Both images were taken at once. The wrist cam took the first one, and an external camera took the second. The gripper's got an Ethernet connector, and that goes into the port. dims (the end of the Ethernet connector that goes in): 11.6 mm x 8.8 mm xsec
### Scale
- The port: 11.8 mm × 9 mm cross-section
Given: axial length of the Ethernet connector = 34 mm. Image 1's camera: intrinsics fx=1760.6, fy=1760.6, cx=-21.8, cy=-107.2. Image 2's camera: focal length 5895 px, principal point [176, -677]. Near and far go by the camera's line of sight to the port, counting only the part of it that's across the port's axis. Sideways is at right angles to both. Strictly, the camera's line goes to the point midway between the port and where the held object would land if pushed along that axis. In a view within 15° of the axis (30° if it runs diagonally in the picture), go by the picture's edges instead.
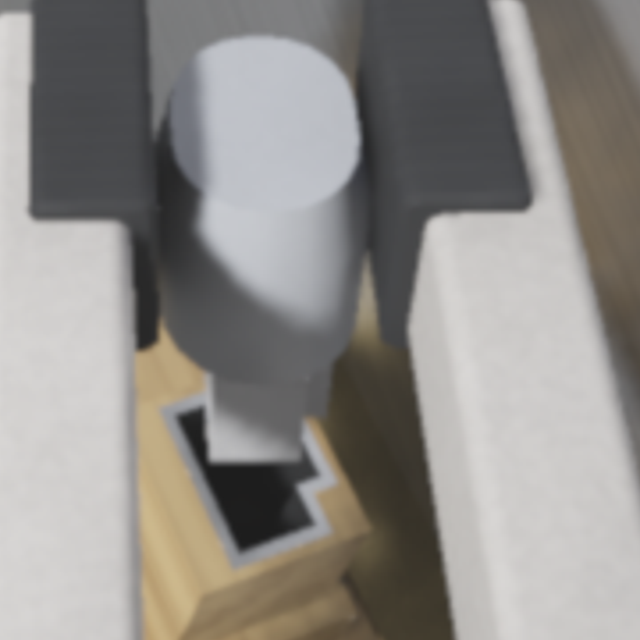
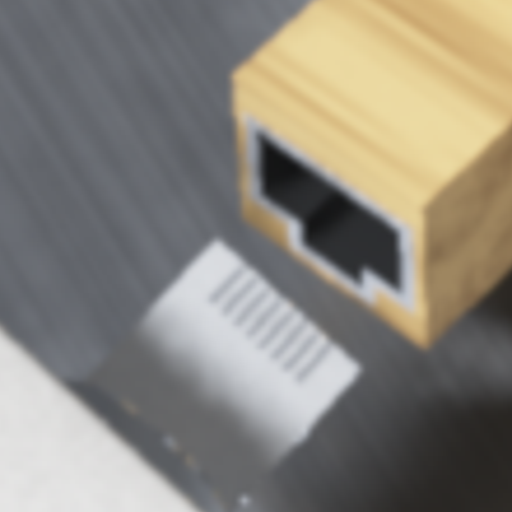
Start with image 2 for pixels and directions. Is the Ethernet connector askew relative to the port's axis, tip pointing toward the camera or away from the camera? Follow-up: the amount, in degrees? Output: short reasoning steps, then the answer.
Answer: If it were straight, the Ethernet connector would be seen about 66° from end-on
It's seen about 56° from end-on
Its back end leans 66 - 56 = 10° toward the camera, so its tip points away from the camera
Answer: Away, 10°
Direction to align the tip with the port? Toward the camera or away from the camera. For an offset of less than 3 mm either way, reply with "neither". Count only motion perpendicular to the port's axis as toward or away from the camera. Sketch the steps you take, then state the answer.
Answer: Image 2: tip at [271, 325], port at [330, 212]
Image 1: tip at [249, 390], port at [243, 469]
Let g be the gap along the axis, d the offset away from image 2's camera, and s the offset downward in image 2
s ≈ 2.6 mm
In image 2 it looks 7.2 mm out along the axis: 0.9 g + 0.43 d = 7.2
In image 1 it looks -2.2 mm across the axis (right is positive): 0.91 d - 0.41 s = -2.2
Solving: g = 8.6 mm, d = -1.2 mm
Answer: neither
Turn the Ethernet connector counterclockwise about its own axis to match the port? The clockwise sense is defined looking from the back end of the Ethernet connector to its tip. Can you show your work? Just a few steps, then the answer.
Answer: Across its tip, its midline runs from [200, 260] to [342, 390]
Matched to the port, that would run from [193, 282] to [350, 369]
So it's rolled about 23° clockwise
Answer: Yes
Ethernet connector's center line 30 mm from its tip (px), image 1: [261, 156]
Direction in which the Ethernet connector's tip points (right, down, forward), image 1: [0.08, 0.70, 0.71]
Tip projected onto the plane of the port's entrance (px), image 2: [364, 237]
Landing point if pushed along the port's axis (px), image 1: [228, 436]
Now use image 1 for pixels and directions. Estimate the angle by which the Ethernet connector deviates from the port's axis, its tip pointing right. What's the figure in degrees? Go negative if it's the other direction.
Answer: 10
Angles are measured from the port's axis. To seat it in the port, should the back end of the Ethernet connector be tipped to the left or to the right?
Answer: right
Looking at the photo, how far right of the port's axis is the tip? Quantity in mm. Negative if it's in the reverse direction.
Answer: -2.2
